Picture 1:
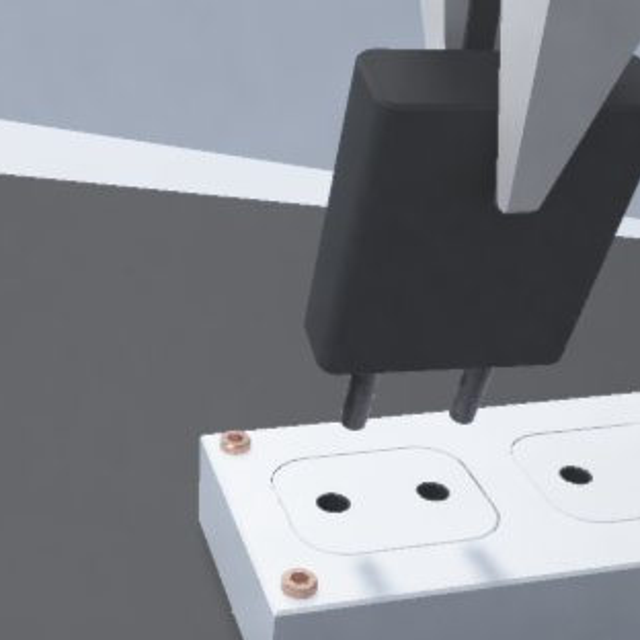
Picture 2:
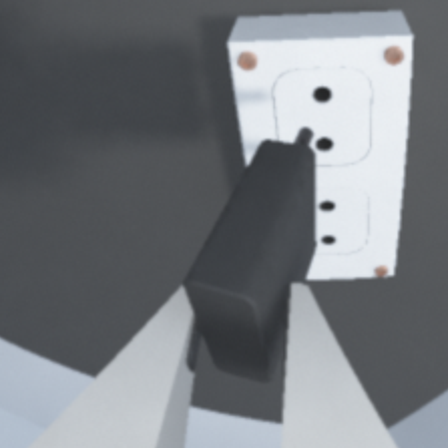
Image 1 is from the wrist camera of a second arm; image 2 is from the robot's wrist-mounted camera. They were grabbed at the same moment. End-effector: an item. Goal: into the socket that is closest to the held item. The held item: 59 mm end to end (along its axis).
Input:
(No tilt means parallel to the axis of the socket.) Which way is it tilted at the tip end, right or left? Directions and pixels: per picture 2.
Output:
right
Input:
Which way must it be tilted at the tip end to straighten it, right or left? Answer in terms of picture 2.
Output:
left
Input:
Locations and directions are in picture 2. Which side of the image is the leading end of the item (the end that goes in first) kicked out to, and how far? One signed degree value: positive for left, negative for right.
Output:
-14°
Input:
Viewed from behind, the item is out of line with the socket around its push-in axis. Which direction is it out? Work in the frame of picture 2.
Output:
Clockwise
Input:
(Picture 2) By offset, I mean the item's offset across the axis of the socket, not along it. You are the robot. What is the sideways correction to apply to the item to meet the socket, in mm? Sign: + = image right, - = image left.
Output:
+4.7 mm
